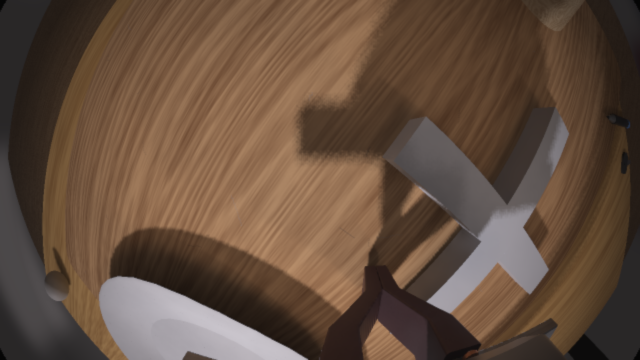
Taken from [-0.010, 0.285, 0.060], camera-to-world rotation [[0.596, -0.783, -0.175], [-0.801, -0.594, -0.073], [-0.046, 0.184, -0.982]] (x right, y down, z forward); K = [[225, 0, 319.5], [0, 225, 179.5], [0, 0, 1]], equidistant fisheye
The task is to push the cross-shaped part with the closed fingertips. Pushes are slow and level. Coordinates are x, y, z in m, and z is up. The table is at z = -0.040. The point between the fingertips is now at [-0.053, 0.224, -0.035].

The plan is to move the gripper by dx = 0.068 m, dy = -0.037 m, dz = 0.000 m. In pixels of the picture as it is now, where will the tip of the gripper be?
[496, 218]

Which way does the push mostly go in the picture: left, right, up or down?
right

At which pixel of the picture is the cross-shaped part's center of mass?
[493, 227]

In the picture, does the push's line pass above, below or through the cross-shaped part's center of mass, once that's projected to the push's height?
Through it

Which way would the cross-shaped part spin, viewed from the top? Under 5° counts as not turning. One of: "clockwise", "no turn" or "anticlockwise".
no turn

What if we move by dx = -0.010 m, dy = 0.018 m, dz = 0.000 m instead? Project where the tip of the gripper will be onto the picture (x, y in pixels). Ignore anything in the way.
[334, 277]
